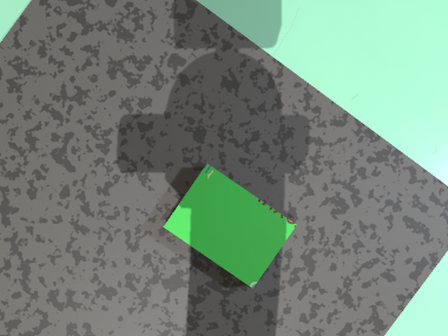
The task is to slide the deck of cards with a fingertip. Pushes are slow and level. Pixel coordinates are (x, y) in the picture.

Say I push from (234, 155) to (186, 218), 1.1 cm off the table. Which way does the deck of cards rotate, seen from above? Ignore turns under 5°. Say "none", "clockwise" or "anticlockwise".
anticlockwise
